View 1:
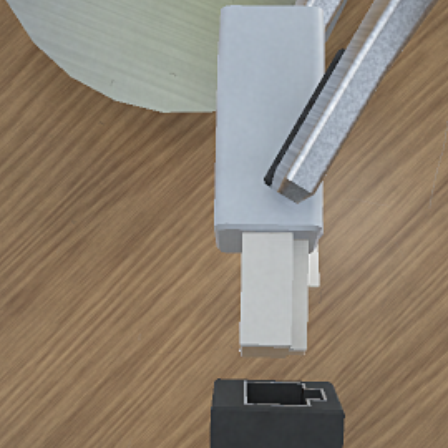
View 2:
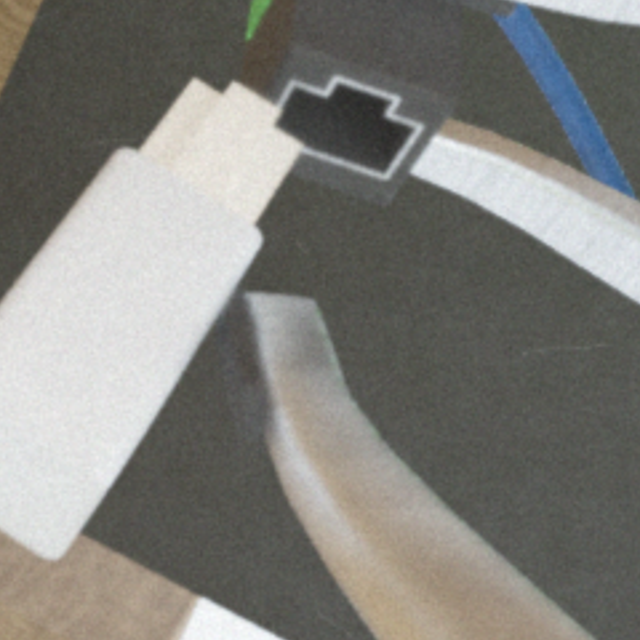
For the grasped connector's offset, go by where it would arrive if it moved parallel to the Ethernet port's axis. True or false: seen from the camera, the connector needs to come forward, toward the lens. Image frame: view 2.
False

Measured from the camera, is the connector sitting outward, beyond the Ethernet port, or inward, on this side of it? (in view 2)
Inward

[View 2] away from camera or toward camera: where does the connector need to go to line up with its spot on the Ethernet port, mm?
away from camera, 1.6 mm

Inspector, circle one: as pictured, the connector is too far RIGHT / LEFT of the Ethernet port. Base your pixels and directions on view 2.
Left

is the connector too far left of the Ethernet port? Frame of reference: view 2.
yes

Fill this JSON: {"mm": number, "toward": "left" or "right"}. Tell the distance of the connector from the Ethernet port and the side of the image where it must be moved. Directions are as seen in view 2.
{"mm": 9.5, "toward": "right"}

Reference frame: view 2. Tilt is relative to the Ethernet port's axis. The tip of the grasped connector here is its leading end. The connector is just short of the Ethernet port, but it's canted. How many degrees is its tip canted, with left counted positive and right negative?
-17°

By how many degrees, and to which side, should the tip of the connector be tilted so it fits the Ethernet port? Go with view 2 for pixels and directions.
17° to the left

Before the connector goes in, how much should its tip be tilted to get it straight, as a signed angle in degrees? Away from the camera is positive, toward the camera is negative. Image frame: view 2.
-5°

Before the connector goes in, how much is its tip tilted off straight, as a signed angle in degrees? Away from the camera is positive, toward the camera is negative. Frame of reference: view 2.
+5°

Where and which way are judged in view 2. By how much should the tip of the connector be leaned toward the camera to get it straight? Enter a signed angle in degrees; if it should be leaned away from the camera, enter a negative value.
5°
